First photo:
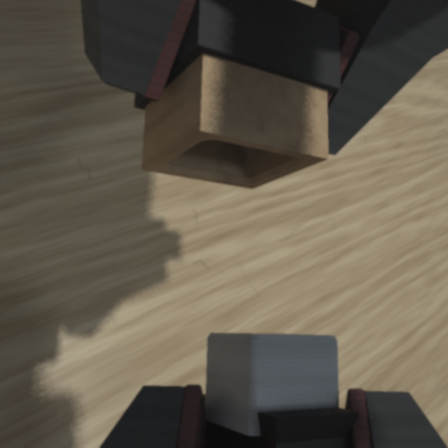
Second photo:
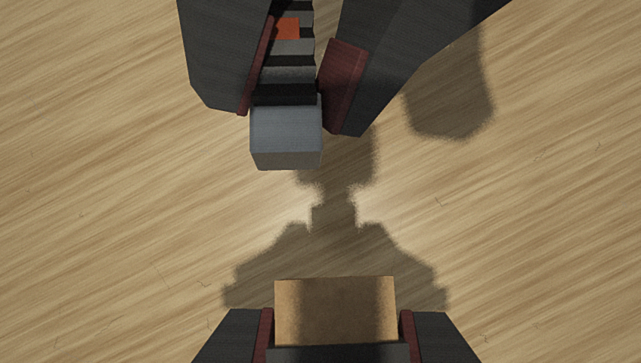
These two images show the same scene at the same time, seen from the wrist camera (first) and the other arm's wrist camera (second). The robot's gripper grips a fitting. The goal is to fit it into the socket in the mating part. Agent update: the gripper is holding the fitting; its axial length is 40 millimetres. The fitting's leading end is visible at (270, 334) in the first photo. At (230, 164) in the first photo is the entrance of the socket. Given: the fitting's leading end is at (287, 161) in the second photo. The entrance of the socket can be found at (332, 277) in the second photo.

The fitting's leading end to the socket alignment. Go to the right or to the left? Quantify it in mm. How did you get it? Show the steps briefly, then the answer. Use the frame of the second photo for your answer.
Tip at (287, 161), socket at (332, 277)
Gap along the axis ≈ 26.1 mm
Pushed straight in, it lands at (290, 279)
Its miss has a component of 41.9 px to the left
Scale that way ≈ 4.71 px/mm
Offset = 41.9 / 4.71 = 8.9 mm
Answer: 8.9 mm right
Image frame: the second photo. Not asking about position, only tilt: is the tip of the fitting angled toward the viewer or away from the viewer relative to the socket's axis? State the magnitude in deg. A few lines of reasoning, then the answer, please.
Tip at (287, 161)
30 mm back along its center line: (285, 44)
If it were straight, that would be at (285, 44)
The difference has a component of 0.0 px away from the viewer
At about 2.31 px/mm, that's 0.0 / 2.31 = 0.0 mm
Its rear end leans asin(0.0 / 30) = 0° that way
Answer: 0 degrees
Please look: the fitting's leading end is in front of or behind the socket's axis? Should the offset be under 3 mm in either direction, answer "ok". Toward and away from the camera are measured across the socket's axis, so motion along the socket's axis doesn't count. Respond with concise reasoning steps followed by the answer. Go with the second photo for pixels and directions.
The second photo: tip at (287, 161), socket at (332, 277)
The first photo: tip at (270, 334), socket at (230, 164)
Let g be the gap along the axis, d the offset away from the second photo's camera, and s the offset to the right in the second photo
s ≈ -8.9 mm
In the second photo it looks 26.1 mm out along the axis: 1.0 g + 0.01 d = 26.1
In the first photo it looks 6.9 mm across the axis (right is positive): -0.47 d - 0.88 s = 6.9
Solving: g = 26.1 mm, d = 2.0 mm
Answer: ok
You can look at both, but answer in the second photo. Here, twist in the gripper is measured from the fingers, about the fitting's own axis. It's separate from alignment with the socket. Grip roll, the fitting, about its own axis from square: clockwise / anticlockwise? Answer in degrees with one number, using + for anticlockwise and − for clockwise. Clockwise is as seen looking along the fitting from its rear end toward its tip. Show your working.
Across its tip, its midline runs from (254, 162) to (320, 161)
Square in the fingers, that would run from (257, 157) to (314, 165)
So it's rolled about 32° clockwise
Answer: -32
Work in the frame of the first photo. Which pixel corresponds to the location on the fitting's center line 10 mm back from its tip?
(270, 400)
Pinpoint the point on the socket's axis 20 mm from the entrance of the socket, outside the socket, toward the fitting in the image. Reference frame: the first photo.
(227, 291)
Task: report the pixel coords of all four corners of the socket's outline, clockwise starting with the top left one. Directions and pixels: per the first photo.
(163, 168), (209, 140), (303, 160), (247, 183)
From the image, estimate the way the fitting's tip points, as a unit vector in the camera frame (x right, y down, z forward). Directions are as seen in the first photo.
[0.02, -0.97, 0.23]
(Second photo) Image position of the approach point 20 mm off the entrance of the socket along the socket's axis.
(327, 184)
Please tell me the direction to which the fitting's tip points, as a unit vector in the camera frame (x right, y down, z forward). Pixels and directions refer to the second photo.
[0.04, 0.97, -0.22]
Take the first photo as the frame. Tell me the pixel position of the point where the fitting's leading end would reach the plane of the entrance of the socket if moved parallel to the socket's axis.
(271, 176)
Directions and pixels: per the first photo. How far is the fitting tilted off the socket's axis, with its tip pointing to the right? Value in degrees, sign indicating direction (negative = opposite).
0
